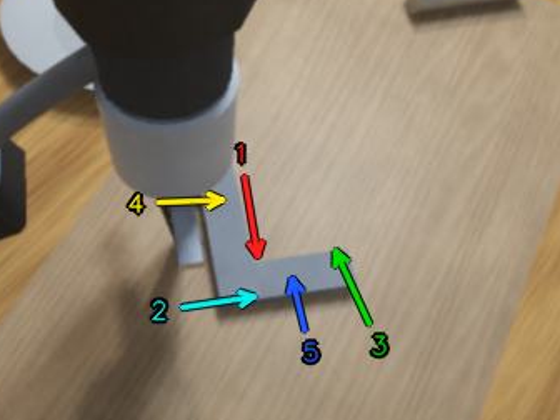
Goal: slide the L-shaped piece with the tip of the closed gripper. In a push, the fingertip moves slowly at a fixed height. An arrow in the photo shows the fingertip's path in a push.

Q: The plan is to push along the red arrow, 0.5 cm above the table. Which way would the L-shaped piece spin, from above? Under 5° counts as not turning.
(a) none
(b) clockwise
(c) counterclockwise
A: a
